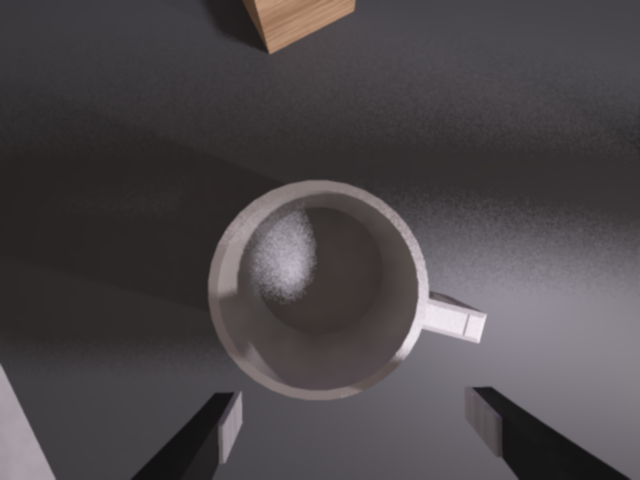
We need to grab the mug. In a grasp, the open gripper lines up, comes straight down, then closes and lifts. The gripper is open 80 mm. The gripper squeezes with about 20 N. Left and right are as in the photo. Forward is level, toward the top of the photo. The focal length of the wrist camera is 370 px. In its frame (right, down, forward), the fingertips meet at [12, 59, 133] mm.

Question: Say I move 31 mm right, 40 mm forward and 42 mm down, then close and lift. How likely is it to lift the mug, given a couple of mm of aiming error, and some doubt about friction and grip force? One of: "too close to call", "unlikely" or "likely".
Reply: likely

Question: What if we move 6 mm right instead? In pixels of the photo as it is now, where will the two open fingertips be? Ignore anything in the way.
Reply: [258, 406] and [480, 401]
